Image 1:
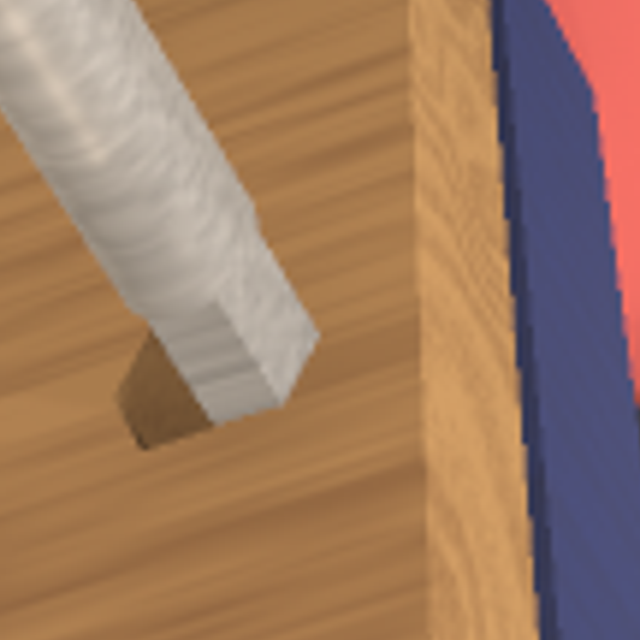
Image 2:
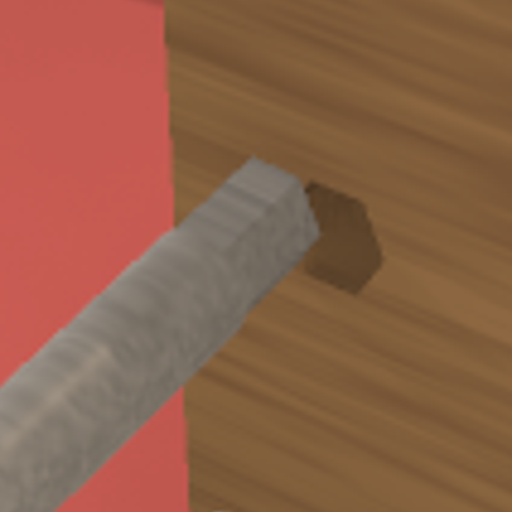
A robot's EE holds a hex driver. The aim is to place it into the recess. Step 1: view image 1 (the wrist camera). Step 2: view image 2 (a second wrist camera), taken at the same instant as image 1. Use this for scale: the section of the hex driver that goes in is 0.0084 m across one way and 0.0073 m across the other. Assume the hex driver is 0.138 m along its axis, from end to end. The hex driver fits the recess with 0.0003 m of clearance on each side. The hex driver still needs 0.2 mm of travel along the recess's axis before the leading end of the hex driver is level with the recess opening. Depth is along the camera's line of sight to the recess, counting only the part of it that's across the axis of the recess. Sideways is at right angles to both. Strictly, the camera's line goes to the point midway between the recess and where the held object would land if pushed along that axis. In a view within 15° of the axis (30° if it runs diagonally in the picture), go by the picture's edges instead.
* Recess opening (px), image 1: (182, 375)
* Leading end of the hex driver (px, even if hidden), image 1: (256, 360)
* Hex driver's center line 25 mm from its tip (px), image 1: (76, 68)
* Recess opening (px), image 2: (334, 239)
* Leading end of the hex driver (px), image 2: (278, 208)
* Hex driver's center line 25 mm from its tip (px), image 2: (72, 406)
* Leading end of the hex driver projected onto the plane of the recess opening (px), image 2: (280, 206)
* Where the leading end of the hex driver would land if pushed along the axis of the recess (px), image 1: (258, 362)

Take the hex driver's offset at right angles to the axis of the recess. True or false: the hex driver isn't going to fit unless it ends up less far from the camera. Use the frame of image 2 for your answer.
True

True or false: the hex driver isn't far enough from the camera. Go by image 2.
False

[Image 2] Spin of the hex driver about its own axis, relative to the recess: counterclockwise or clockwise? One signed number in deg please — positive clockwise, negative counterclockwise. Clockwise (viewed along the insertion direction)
+2

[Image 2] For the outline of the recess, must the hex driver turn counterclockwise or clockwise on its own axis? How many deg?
Counterclockwise, 2 degrees

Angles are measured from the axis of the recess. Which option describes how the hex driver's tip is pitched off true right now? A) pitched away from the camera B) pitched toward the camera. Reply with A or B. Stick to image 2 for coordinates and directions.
B

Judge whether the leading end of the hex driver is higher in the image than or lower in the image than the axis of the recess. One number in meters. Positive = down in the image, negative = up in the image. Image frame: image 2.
-0.0044

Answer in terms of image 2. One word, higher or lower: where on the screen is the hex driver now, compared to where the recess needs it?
higher

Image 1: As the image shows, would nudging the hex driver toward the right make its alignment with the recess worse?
Yes

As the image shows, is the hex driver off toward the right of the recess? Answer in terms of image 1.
Yes
